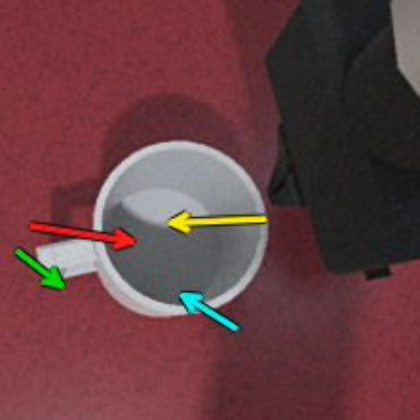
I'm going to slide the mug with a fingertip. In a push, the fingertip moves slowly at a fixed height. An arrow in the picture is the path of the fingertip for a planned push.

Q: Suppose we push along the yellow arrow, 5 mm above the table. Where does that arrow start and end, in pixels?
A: From (264, 219) to (171, 222)

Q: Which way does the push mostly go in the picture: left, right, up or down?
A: left

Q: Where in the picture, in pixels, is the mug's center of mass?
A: (156, 242)

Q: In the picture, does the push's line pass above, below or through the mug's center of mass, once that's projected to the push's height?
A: Above it

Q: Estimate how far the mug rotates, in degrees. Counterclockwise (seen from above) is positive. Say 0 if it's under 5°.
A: 12
